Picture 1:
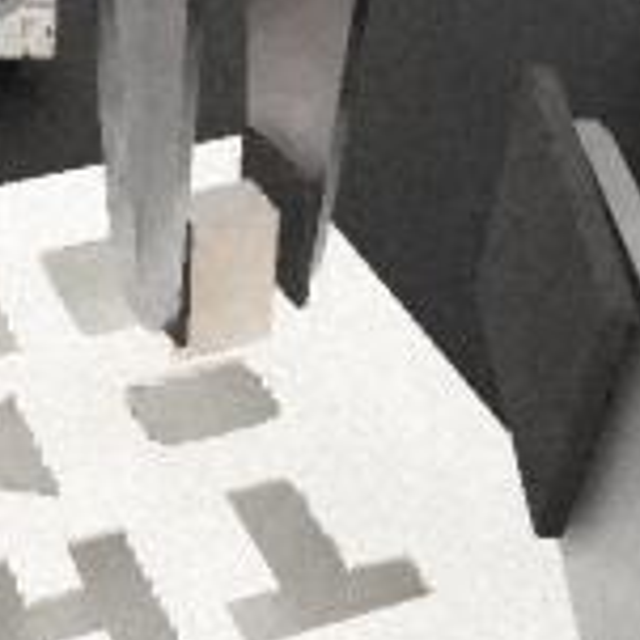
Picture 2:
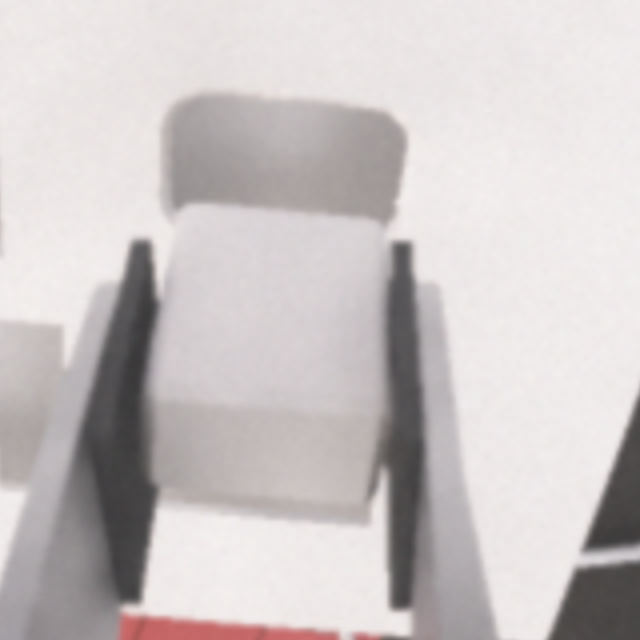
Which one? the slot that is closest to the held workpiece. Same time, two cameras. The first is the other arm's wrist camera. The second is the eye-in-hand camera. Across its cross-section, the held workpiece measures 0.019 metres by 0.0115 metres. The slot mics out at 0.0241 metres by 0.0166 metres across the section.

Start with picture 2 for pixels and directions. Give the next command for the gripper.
It's lined up and straight, so guide it straight in.
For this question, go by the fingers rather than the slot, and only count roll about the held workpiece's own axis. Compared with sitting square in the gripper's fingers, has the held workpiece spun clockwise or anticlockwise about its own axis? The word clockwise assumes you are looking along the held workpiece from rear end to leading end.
Clockwise
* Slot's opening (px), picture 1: [204, 399]
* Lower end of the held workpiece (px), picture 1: [207, 334]
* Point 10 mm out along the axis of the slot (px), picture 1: [206, 355]
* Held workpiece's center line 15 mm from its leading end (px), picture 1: [210, 262]
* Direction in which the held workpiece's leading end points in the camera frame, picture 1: [0.01, 0.79, 0.62]
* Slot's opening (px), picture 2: [286, 174]
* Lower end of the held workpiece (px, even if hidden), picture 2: [279, 256]
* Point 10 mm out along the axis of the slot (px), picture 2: [281, 229]
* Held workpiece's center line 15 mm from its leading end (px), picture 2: [270, 360]
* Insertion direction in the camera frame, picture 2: [0.01, -0.69, 0.72]
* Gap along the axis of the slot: 14.4 mm
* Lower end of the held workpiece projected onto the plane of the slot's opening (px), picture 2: [286, 174]
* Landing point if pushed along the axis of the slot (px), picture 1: [204, 399]
